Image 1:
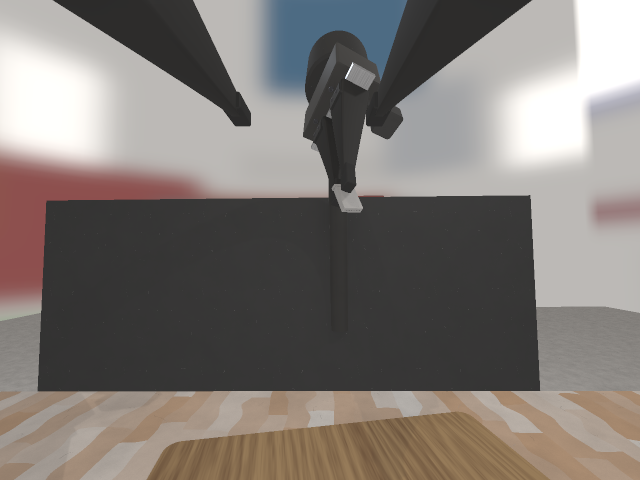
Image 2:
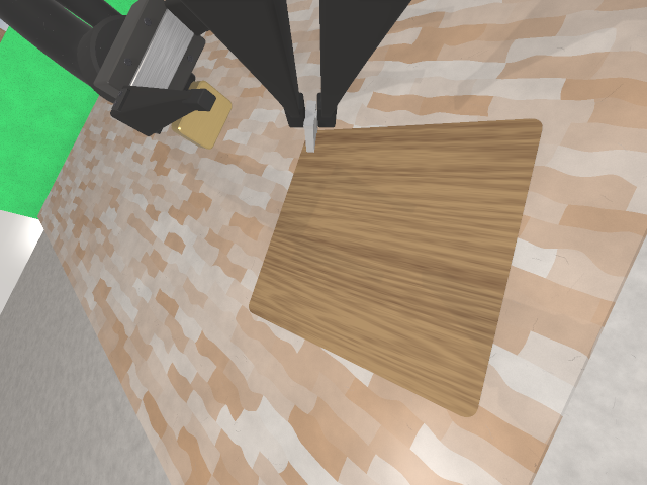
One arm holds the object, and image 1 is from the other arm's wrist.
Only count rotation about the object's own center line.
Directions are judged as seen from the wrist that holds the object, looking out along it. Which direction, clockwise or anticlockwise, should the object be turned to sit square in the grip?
anticlockwise

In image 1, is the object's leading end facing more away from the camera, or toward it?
toward
